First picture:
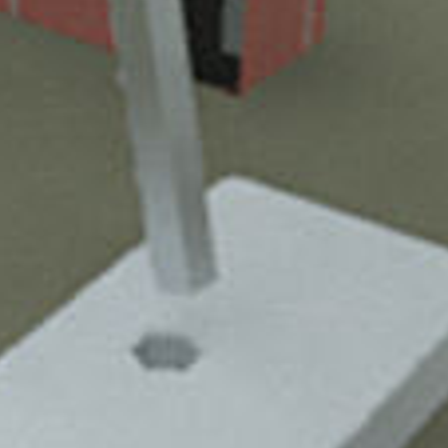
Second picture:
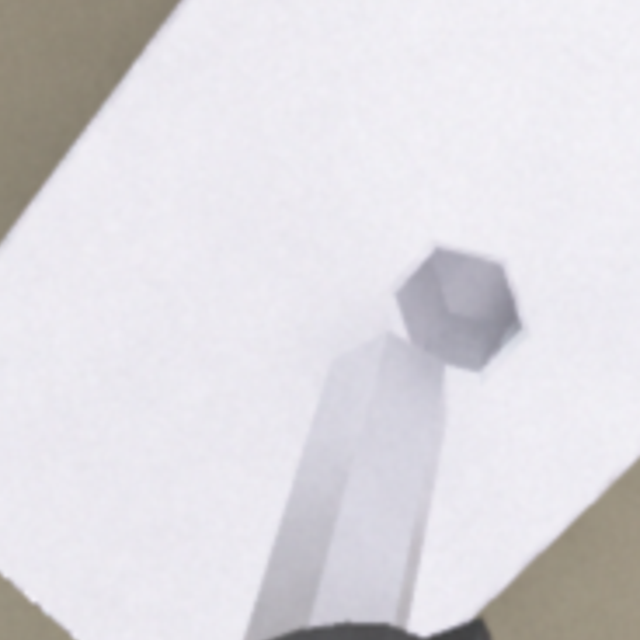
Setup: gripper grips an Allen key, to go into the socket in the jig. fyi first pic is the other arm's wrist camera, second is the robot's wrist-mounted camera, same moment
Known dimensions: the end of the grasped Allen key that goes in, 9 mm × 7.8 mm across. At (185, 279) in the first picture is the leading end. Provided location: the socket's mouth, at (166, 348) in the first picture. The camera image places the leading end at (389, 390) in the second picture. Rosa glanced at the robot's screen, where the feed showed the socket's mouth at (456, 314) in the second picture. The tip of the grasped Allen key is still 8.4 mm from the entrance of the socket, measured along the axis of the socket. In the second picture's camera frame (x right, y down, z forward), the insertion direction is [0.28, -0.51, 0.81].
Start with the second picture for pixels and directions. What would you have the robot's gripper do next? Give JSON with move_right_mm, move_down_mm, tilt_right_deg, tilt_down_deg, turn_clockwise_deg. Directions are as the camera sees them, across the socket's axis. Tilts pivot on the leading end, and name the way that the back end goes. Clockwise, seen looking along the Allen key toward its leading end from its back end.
{"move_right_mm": 2.5, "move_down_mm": -2.8, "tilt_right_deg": -9, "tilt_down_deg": -1, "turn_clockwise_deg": -20}
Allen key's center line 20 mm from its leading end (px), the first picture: (164, 140)
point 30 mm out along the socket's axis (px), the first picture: (174, 139)
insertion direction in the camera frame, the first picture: [-0.03, 0.82, 0.57]
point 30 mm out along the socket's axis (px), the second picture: (337, 477)
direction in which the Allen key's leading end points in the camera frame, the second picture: [0.12, -0.54, 0.83]
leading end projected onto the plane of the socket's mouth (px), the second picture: (420, 349)
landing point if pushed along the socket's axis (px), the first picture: (183, 335)
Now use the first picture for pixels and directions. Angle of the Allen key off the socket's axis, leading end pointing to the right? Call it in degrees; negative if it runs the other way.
+9
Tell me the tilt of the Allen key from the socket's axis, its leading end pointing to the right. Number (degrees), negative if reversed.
+9
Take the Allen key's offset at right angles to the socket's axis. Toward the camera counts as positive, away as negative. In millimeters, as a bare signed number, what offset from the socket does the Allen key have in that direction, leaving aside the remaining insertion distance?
-3.1
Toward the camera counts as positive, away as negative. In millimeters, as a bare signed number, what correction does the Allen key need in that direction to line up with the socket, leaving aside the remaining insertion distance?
3.1
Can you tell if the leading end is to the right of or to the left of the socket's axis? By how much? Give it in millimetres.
2.1 mm right
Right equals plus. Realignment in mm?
-2.1 mm
